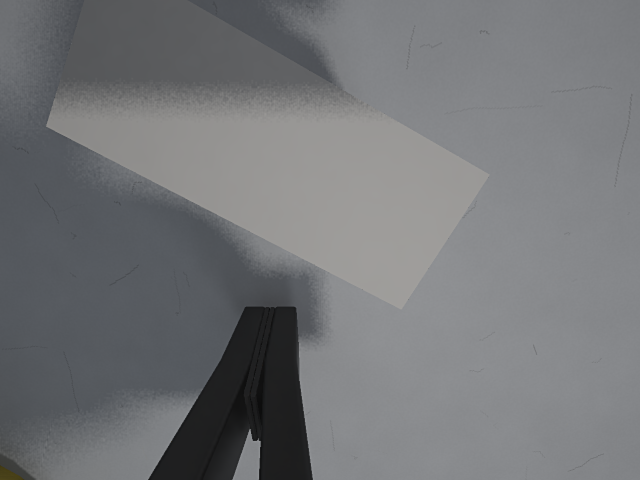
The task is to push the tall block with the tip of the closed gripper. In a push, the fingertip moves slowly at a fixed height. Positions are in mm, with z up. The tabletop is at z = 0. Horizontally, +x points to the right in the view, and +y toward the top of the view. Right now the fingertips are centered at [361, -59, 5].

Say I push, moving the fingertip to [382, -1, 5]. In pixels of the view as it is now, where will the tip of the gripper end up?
[335, 157]

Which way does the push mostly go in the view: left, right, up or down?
up

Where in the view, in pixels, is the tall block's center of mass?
[301, 154]

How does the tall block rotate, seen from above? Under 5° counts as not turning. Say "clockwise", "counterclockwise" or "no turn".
counterclockwise

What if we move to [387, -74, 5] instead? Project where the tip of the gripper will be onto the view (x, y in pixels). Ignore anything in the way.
[345, 367]

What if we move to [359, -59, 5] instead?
[268, 328]

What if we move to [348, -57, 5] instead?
[235, 324]

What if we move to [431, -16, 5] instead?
[493, 207]
